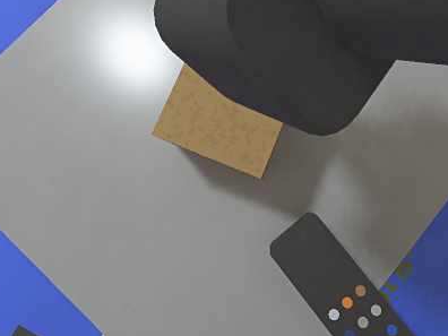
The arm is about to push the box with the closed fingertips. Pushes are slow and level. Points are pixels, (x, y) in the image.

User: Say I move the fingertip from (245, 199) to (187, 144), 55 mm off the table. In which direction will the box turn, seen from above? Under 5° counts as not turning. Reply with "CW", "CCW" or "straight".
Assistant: CW
